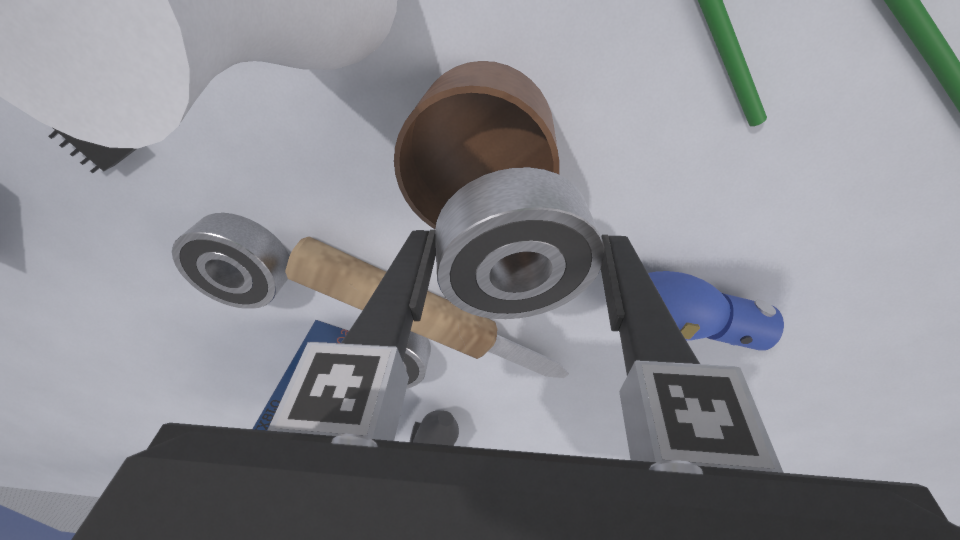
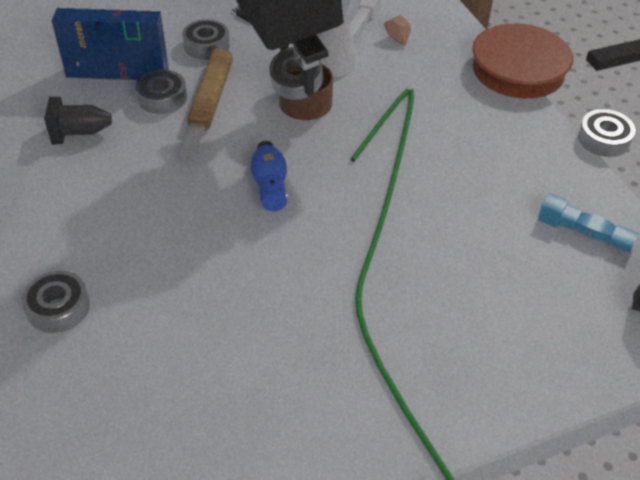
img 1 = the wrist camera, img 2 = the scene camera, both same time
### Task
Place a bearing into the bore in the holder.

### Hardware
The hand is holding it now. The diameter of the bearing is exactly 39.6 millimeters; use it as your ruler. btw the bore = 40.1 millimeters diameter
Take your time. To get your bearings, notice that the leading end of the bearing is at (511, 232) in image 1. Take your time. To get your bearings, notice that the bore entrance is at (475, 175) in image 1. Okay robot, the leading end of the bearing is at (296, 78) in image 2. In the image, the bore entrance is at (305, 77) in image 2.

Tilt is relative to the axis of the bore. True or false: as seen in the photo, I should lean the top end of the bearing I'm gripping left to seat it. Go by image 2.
False

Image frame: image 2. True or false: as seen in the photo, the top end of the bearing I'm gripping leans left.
True

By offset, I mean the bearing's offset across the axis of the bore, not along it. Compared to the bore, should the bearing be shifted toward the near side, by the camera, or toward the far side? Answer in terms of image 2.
Toward the far side, 13.7 mm.

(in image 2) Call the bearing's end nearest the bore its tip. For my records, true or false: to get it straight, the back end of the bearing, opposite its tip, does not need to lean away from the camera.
False

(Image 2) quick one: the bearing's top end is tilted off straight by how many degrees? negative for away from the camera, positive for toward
+14°

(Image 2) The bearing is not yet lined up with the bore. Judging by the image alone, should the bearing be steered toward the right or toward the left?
Toward the right

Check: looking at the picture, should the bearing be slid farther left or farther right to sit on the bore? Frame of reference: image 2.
Farther right

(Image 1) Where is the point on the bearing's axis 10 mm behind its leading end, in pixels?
(518, 261)

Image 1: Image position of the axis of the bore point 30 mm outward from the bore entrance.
(459, 242)

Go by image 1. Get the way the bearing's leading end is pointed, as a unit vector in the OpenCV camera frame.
[-0.10, -0.76, 0.64]

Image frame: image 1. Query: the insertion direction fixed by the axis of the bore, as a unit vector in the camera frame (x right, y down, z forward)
[0.10, -0.64, 0.76]

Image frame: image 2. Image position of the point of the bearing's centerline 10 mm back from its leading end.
(295, 70)

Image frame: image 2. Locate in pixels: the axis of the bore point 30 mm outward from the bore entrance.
(305, 45)

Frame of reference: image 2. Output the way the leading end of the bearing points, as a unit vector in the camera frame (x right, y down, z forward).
[0.07, 0.46, 0.88]

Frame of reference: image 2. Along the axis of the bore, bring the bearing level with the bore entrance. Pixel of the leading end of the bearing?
(296, 88)

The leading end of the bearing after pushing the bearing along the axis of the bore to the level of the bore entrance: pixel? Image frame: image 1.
(512, 214)

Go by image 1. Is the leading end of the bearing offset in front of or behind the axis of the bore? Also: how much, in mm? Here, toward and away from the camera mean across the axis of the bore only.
Behind, 10.3 mm

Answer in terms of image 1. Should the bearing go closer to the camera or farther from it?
Closer
